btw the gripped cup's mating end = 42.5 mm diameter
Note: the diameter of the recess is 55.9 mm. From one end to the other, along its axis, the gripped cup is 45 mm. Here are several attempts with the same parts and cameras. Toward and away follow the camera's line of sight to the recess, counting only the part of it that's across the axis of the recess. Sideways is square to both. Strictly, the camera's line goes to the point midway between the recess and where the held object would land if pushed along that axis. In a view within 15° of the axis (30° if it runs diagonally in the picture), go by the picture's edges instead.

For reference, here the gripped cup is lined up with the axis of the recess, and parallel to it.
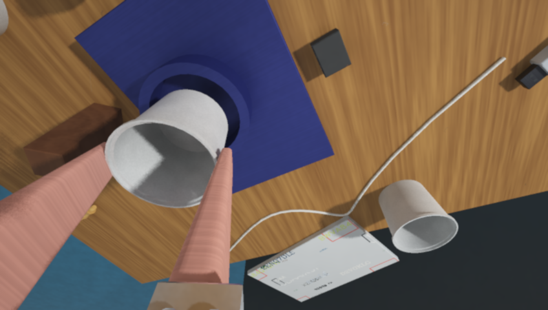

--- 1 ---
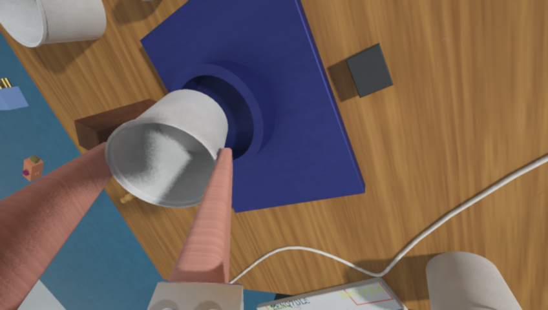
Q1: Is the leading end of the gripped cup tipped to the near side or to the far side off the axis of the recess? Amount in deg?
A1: 14° to the far side
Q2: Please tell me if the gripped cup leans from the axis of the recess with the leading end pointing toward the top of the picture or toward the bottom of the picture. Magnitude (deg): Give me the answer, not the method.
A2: 17° up
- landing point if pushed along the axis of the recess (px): (201, 119)
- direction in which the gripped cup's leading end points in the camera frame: [0.00, -0.58, 0.82]

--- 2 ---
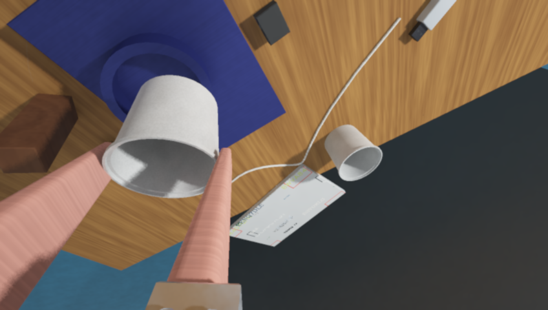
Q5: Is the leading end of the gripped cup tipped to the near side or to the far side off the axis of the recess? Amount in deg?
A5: 14° to the near side
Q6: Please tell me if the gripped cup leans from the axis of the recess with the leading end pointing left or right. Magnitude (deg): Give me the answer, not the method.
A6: 6° right
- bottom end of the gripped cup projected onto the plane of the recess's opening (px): (179, 83)
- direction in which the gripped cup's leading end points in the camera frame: [-0.10, -0.80, 0.59]

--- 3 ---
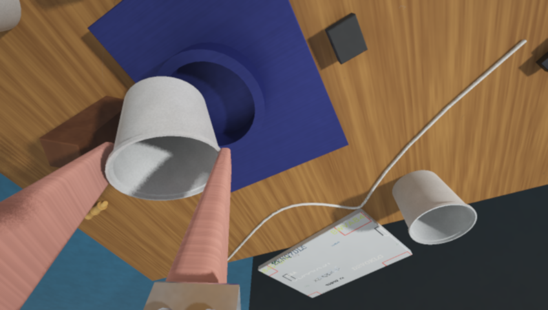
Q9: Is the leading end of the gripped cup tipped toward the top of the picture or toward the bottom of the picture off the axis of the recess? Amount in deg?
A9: 17° up
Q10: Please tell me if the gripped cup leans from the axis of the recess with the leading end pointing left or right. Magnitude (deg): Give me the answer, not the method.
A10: 17° left
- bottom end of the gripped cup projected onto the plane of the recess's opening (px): (174, 101)
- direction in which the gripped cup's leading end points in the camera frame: [-0.30, -0.76, 0.57]

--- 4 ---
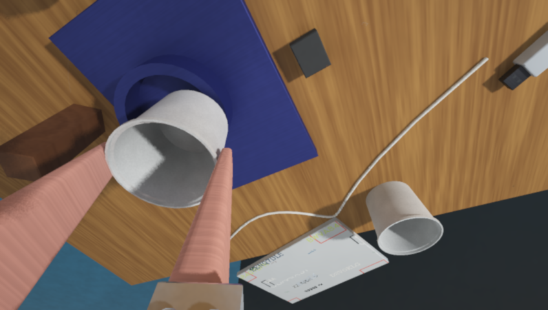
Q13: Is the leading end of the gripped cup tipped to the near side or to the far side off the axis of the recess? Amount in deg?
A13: 0°
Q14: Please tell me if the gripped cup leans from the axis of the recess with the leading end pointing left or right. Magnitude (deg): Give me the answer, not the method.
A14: 0°
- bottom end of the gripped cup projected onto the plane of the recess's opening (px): (194, 121)
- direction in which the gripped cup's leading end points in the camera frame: [0.00, -0.57, 0.82]
